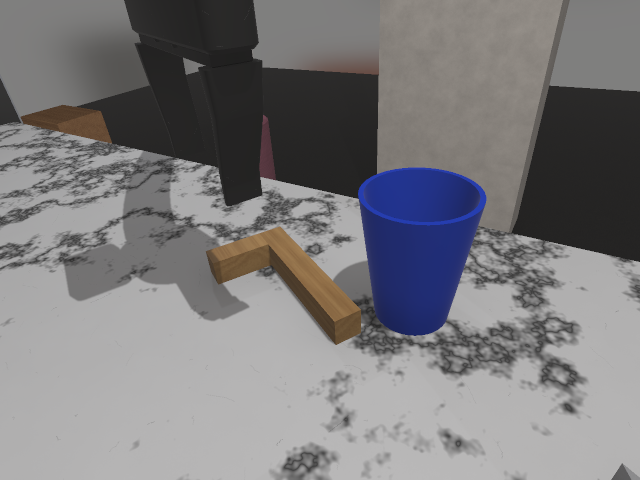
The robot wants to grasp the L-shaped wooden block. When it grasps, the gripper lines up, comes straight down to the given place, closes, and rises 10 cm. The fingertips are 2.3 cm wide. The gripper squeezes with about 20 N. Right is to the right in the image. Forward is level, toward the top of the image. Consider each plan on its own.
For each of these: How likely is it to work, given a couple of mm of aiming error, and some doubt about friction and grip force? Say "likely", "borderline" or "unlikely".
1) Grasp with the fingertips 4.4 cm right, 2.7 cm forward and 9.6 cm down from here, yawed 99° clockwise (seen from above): likely
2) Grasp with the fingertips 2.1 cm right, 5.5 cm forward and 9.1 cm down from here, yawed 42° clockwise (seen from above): borderline
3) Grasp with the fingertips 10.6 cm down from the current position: unlikely
